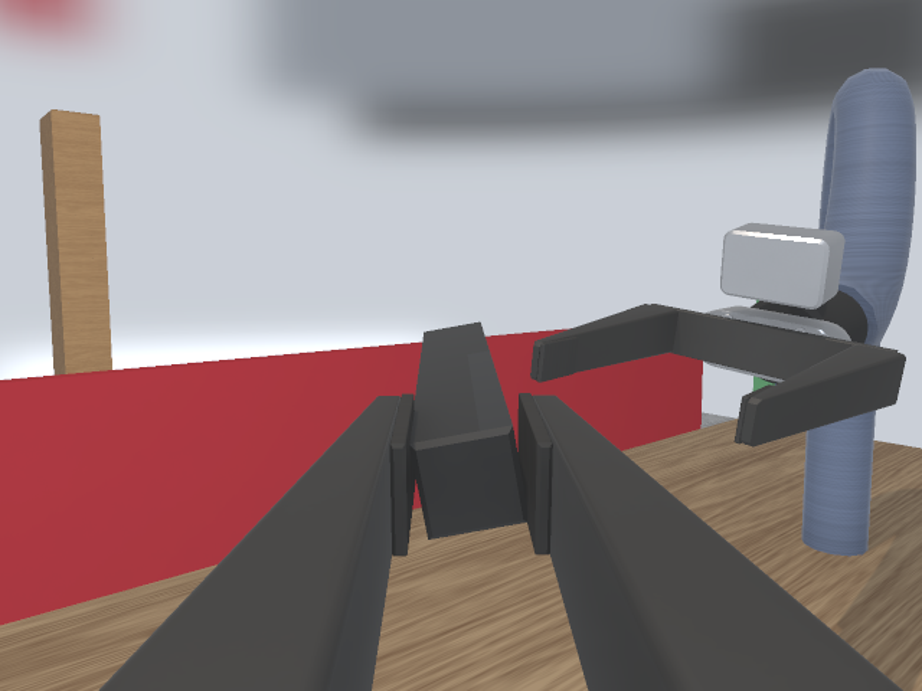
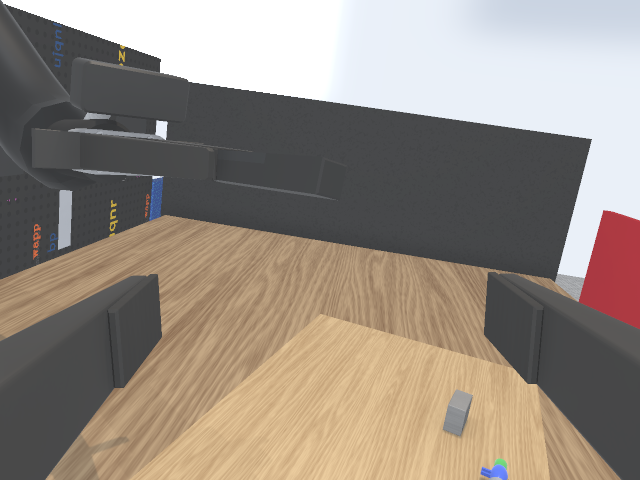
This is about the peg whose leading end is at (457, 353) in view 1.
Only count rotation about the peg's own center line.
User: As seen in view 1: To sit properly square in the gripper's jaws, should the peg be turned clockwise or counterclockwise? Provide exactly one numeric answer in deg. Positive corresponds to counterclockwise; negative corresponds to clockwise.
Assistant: -10.1
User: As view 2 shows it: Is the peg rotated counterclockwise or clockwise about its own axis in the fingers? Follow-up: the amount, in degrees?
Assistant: 10.1 degrees clockwise
